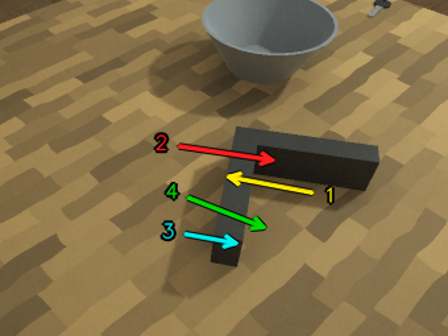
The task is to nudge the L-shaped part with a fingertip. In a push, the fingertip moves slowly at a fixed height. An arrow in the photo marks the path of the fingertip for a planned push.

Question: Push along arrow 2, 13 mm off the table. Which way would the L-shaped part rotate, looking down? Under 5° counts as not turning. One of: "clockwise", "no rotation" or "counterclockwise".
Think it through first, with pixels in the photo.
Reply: The push goes from (179, 146) to (272, 160).
In the photo, it goes mostly right.
The center of mass is at (271, 177).
The push's line passes above the center of mass.
Pushing right, above the center of mass, turns it clockwise.
Answer: clockwise
